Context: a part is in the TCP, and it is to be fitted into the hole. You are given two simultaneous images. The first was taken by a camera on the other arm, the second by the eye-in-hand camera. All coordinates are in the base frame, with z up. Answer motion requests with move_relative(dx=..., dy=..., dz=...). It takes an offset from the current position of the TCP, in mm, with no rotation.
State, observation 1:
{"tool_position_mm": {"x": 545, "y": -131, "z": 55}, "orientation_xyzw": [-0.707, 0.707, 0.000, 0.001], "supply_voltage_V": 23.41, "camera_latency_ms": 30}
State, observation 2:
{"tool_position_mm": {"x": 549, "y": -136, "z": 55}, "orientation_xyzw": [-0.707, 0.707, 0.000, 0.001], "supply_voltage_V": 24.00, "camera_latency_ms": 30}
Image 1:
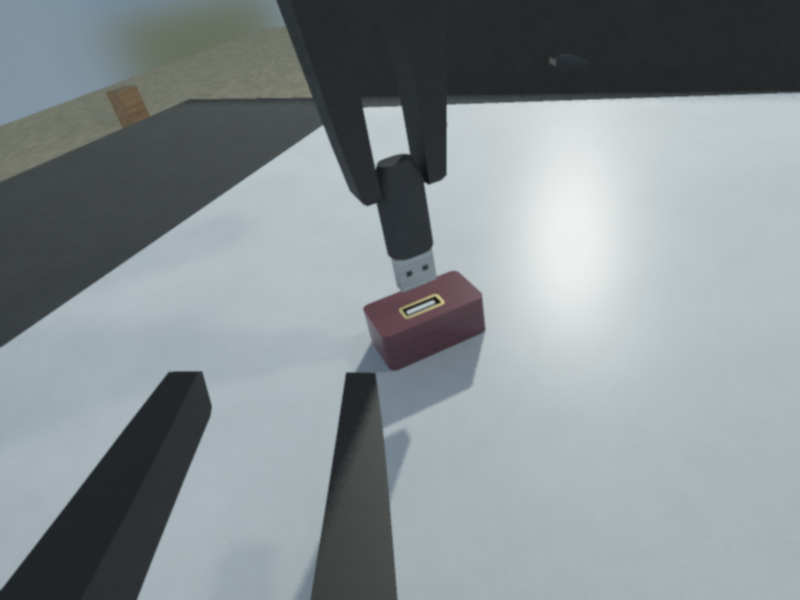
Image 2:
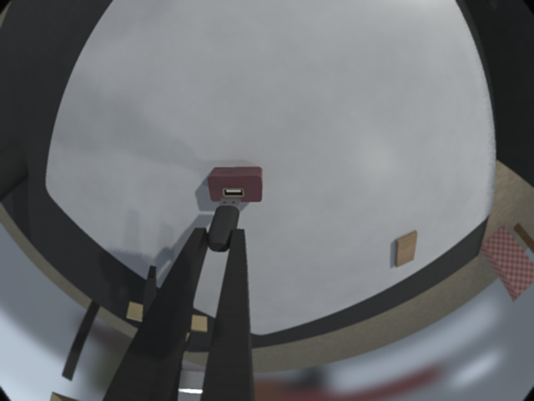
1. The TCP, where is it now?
{"x": 549, "y": -136, "z": 55}

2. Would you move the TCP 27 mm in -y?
move_relative(dx=0, dy=-27, dz=0)

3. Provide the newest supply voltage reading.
24.00 V
